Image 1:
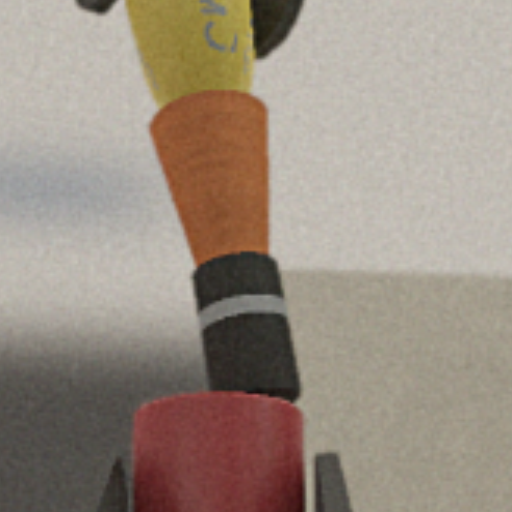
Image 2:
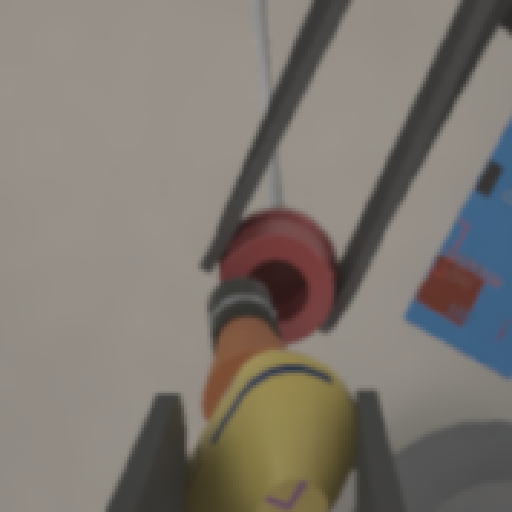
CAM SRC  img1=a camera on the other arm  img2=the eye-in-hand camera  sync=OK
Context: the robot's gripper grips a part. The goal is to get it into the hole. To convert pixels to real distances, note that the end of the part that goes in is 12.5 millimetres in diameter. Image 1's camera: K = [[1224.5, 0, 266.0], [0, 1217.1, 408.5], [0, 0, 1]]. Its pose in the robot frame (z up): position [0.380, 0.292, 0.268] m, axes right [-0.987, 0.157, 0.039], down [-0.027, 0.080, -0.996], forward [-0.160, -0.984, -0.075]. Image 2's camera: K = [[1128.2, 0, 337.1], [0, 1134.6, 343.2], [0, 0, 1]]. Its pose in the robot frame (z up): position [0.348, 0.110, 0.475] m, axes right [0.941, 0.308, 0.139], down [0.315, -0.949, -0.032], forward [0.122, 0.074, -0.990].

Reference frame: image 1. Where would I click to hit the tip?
(257, 402)

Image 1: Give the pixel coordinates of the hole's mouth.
(219, 414)

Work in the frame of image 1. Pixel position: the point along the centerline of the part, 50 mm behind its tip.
(202, 85)

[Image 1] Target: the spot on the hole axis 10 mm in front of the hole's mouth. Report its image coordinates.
(218, 342)

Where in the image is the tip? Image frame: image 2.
(239, 306)

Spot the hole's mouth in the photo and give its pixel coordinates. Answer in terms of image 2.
(276, 291)

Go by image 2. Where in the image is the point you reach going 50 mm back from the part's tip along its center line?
(262, 419)

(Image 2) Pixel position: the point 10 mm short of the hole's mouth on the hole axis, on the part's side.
(275, 304)

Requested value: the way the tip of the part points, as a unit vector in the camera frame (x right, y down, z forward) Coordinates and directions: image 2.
[-0.15, -0.37, 0.92]

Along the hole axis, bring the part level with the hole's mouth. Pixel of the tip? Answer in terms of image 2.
(240, 302)

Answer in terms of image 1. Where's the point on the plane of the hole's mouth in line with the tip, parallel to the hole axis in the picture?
(258, 423)

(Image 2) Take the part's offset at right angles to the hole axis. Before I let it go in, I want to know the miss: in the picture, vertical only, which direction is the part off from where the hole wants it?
Down

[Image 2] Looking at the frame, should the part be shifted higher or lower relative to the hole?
Higher

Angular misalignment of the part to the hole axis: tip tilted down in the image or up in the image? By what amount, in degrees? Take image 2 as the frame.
up, 6°

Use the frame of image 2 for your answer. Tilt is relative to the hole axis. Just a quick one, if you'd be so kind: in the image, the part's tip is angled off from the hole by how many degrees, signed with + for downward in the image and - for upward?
-6°

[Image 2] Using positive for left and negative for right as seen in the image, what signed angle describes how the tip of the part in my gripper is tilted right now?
7°

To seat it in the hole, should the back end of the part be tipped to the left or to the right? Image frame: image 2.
left

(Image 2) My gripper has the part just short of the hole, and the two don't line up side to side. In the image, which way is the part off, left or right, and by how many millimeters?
Left, 7.0 mm

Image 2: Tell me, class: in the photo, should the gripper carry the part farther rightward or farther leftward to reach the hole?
It should carry it farther rightward.

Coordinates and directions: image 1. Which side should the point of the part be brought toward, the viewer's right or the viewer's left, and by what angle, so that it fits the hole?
The viewer's left, 9°

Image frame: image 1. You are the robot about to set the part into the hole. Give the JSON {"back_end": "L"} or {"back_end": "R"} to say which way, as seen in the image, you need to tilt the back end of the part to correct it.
{"back_end": "R"}
